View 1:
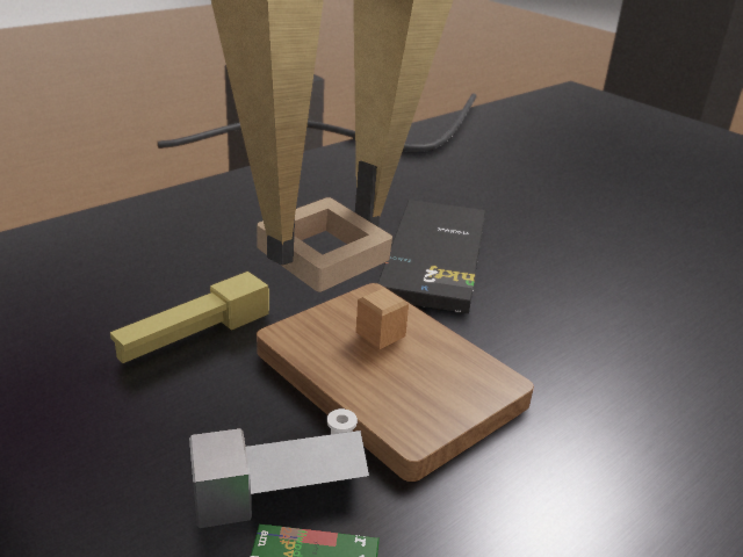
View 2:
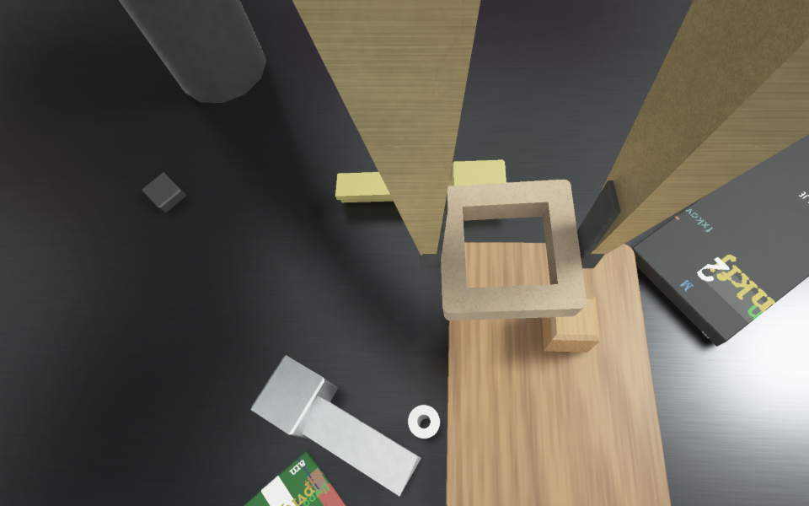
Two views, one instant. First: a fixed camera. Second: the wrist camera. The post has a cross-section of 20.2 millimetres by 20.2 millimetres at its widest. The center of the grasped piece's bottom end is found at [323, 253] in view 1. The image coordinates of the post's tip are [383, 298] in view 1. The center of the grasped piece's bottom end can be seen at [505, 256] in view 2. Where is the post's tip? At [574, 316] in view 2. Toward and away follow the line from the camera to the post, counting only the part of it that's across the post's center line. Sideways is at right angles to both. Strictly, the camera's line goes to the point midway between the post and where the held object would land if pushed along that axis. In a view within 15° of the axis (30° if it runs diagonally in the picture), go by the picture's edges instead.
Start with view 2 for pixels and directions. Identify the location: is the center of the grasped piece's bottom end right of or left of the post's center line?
left
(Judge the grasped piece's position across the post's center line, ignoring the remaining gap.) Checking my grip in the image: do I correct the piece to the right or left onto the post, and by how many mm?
Right, 35.3 mm
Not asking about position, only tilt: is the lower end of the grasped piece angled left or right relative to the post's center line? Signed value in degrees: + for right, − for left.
-2
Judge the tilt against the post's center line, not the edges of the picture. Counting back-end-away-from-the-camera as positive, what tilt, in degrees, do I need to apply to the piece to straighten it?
4 degrees
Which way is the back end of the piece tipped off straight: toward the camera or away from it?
The back end is tipped toward the camera.
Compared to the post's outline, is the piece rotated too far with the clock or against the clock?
against
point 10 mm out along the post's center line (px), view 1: [384, 283]
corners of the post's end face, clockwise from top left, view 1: [362, 297], [384, 287], [404, 300], [382, 310]
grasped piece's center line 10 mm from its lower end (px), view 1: [324, 236]
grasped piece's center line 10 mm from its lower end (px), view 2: [507, 247]
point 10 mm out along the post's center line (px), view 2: [579, 309]
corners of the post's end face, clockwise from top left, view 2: [554, 298], [592, 299], [595, 335], [557, 334]
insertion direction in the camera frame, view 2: [0.10, 0.40, 0.91]
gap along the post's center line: 33.3 mm
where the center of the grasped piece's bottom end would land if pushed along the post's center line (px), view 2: [499, 284]
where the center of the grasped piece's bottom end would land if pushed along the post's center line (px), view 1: [321, 306]
